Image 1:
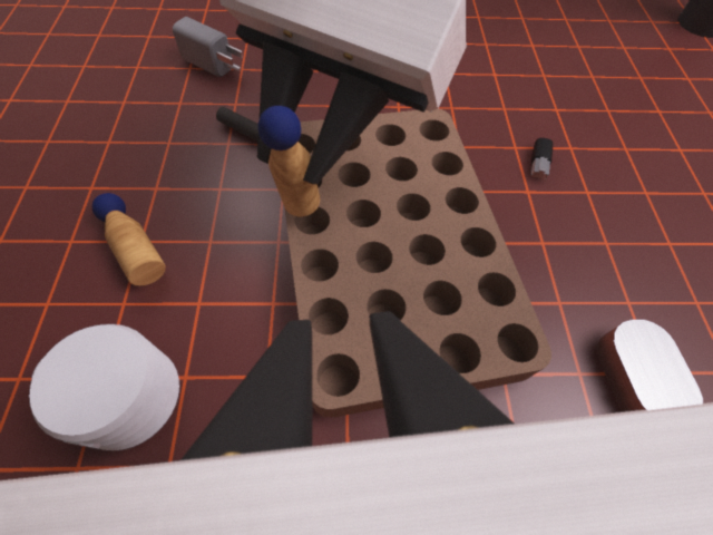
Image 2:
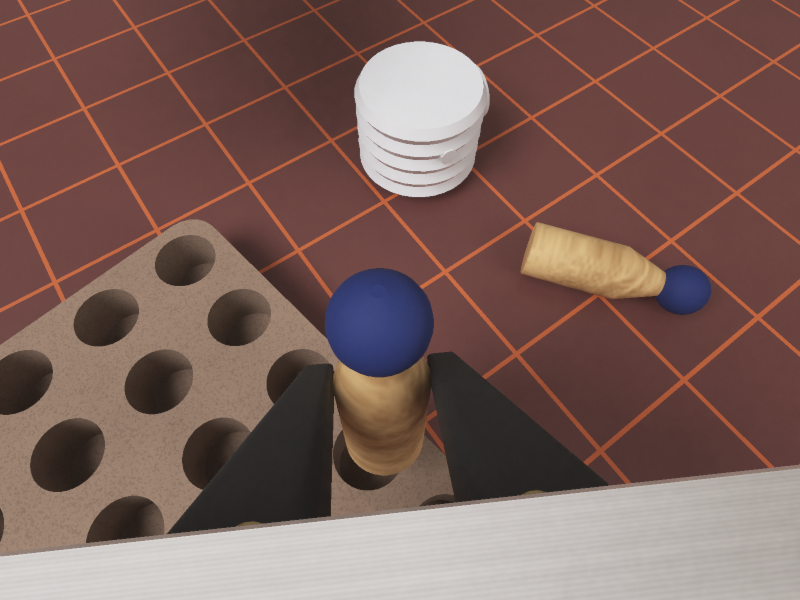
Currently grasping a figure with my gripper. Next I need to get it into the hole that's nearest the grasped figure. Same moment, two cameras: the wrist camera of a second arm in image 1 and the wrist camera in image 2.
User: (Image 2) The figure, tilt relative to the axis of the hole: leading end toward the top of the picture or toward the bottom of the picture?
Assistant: down

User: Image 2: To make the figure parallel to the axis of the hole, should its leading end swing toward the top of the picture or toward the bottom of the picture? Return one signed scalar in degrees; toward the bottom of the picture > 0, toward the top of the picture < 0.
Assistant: -8

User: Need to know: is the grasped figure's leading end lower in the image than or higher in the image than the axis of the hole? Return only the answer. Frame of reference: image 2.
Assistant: higher

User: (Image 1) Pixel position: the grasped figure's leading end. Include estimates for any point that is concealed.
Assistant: (301, 200)

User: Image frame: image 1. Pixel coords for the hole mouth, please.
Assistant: (312, 220)

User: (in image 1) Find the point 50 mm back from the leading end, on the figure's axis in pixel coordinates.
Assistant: (286, 149)

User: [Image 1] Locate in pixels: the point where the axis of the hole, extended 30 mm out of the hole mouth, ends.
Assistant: (309, 190)

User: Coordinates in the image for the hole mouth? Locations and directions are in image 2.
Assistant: (368, 452)

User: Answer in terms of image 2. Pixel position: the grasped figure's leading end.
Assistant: (384, 436)

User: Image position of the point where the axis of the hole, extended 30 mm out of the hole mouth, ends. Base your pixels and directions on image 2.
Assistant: (363, 434)

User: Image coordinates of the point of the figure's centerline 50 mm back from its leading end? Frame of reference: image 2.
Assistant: (381, 360)

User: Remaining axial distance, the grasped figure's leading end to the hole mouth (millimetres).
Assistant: 17.9 mm

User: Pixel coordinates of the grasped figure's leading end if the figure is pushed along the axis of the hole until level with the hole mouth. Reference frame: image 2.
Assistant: (385, 446)

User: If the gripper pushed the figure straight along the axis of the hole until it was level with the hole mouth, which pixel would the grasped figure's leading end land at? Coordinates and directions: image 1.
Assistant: (303, 217)

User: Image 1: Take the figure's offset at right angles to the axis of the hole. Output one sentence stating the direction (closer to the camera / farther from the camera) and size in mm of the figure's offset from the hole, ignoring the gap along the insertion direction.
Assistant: The figure is 2.5 mm farther from the camera.

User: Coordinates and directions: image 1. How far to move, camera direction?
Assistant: 2.5 mm toward the camera.
